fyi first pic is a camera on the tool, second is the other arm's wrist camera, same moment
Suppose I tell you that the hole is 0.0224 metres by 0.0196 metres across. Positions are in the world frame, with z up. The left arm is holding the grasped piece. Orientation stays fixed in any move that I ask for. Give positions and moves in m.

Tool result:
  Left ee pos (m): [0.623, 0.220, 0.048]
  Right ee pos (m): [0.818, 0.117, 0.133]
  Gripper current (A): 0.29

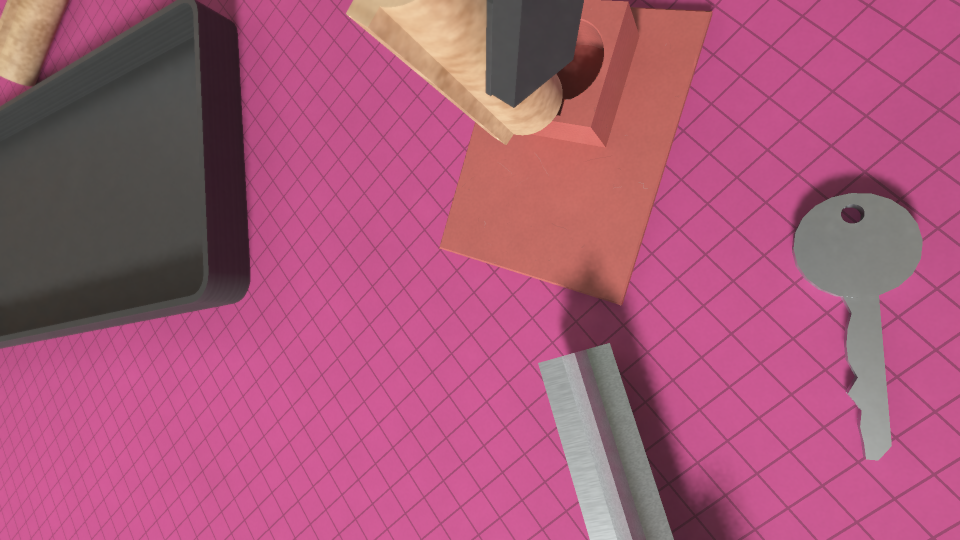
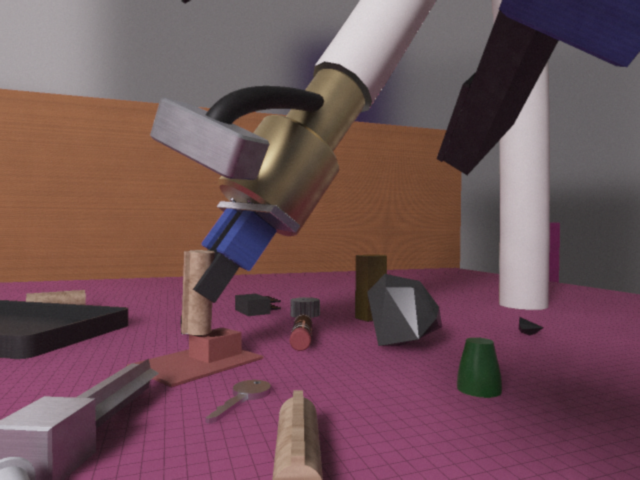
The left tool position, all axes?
[0.623, 0.220, 0.048]
